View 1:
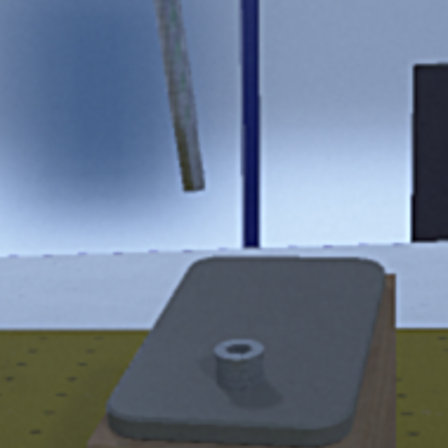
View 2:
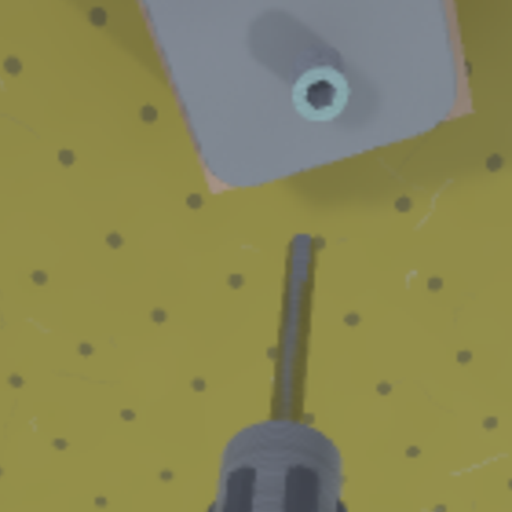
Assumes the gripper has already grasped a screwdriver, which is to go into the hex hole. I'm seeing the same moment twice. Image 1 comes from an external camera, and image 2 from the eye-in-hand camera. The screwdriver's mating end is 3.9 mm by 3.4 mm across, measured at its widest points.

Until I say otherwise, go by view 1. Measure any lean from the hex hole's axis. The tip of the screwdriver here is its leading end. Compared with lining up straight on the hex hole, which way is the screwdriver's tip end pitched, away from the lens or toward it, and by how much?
Toward the lens, 4°
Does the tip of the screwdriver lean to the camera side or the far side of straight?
It leans to the camera side, by 4°.
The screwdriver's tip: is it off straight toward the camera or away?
Toward, by 4°.
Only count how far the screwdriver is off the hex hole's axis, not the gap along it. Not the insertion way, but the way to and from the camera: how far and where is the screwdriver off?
2 mm too close to the camera
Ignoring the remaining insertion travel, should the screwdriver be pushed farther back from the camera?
Yes.
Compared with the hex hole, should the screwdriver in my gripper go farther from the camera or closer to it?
It should go farther from the camera.
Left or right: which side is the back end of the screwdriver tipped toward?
Left
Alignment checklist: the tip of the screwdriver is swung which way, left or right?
right
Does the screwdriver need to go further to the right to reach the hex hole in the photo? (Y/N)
Y
